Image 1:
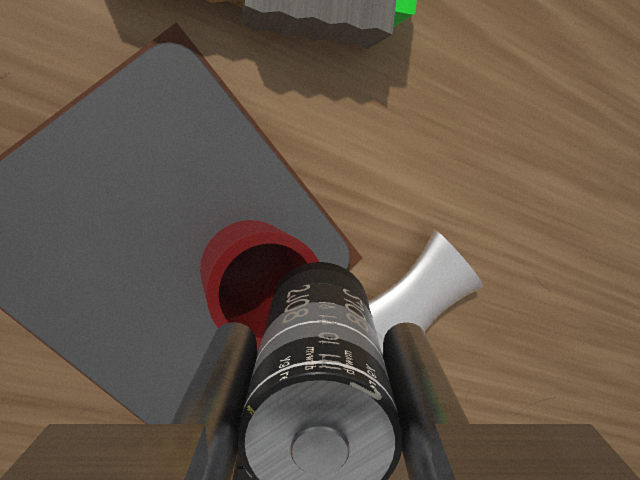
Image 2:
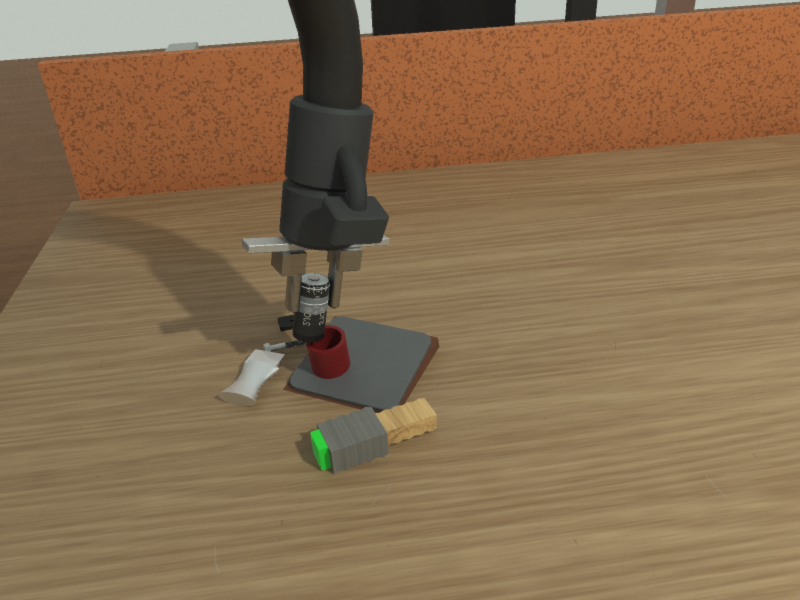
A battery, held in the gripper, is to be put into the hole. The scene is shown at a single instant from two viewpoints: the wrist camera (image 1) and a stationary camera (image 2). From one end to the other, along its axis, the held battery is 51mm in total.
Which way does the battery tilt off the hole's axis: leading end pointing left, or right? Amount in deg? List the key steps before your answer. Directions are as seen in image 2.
Leading end at (308,335)
50 mm back along its center line: (313,278)
If it were straight, that would be at (296,287)
The difference has a component of 18.3 px right
At about 1.3 px/mm, that's 18.3 / 1.3 = 14.1 mm
Its rear end leans asin(14.1 / 50) = 16° that way, so its leading end points left
Final answer: 16° left

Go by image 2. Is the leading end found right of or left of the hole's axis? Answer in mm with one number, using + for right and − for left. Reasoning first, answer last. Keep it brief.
Leading end at (308,335), hole at (325,338)
Gap along the axis ≈ 7.7 mm
Pushed straight in, it lands at (309,342)
Its miss has a component of 15.8 px left
Scale that way ≈ 1.22 px/mm
Offset = 15.8 / 1.22 = 13.0 mm
Final answer: -13.0

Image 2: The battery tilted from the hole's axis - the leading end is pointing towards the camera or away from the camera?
towards
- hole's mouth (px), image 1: (268,291)
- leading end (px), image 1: (319,306)
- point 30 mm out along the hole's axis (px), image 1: (298,329)
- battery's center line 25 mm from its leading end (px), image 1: (319,357)
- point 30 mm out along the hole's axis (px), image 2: (319,310)
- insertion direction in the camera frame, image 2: [0.09, 0.77, 0.63]
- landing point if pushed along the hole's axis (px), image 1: (311,298)
